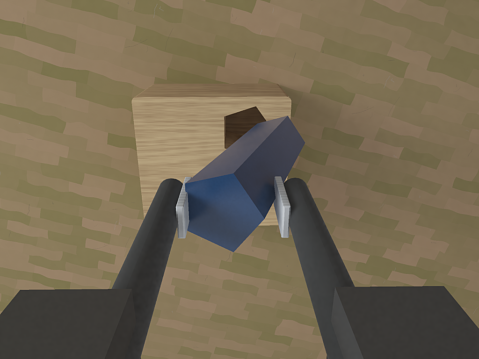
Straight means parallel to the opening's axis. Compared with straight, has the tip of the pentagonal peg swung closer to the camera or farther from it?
farther
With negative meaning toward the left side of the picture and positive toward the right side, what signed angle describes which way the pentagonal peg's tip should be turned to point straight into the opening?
-17°
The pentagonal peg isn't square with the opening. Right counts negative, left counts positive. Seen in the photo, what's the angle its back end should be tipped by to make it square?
-17°
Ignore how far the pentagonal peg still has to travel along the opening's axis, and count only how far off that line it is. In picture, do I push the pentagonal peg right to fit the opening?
No
